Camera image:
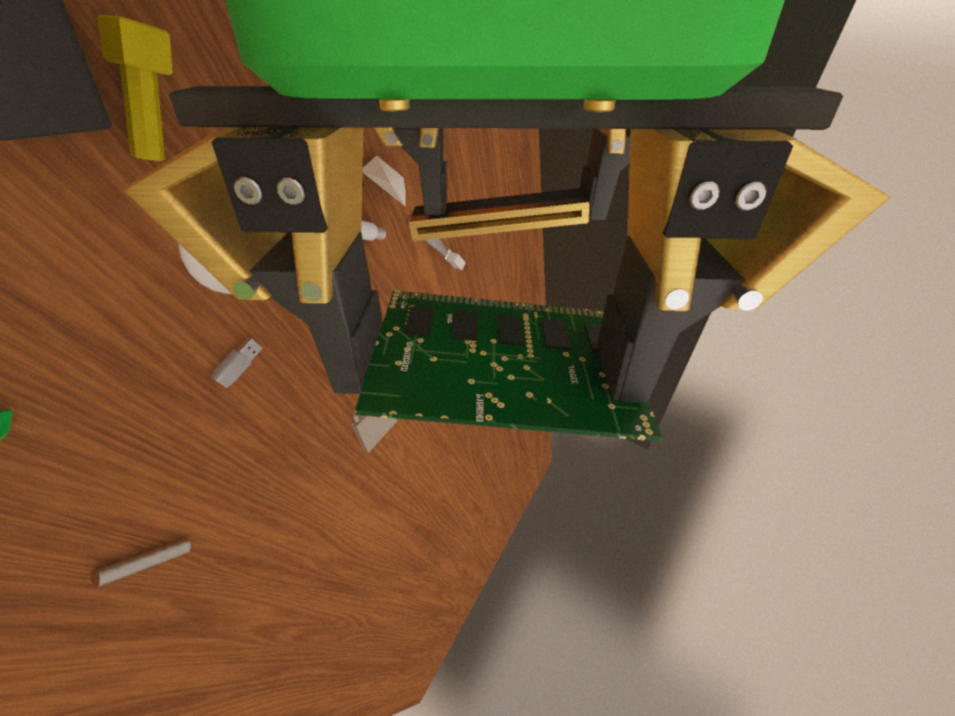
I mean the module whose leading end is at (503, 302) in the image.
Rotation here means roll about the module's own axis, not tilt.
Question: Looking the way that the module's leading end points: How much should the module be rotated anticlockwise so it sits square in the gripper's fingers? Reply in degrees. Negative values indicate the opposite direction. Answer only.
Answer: +6.1

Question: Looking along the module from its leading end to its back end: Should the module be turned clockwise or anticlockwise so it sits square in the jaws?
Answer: clockwise

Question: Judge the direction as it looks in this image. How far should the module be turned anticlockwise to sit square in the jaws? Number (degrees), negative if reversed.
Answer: +6.1
